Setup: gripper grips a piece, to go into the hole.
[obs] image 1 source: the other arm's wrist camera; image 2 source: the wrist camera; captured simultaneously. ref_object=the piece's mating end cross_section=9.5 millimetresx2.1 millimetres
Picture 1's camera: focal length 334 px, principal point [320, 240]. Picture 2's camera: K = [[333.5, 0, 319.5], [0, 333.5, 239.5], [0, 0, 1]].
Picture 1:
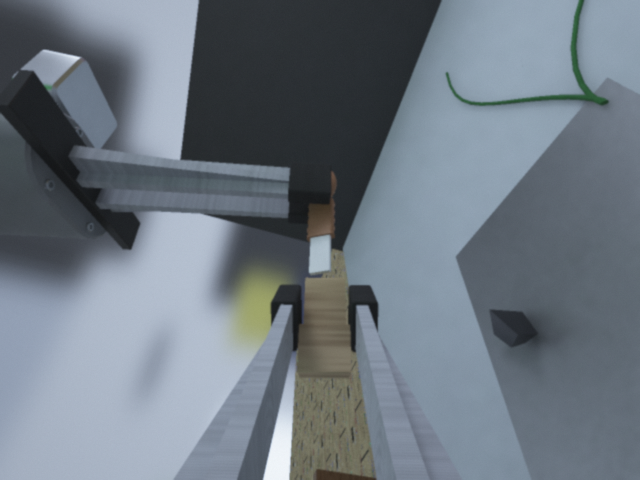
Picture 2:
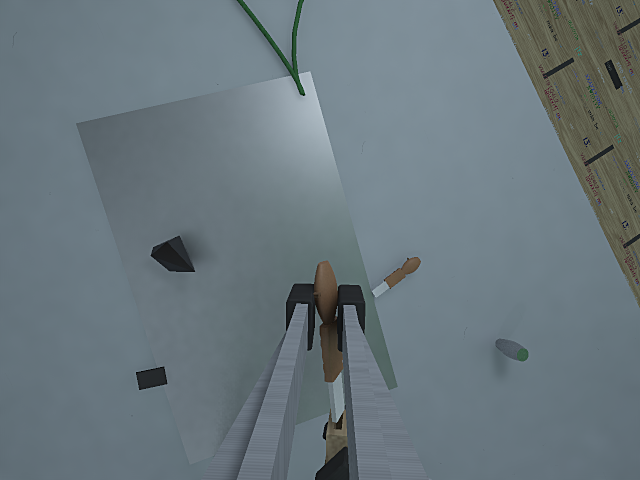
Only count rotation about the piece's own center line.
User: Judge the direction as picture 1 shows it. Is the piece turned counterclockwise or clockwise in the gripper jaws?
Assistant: Counterclockwise

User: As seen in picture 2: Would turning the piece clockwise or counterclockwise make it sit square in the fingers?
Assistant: Counterclockwise

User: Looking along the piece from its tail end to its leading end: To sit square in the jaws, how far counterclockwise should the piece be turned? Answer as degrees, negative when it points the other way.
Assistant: 23

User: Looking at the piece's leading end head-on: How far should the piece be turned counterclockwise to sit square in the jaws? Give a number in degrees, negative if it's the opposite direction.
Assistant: -23
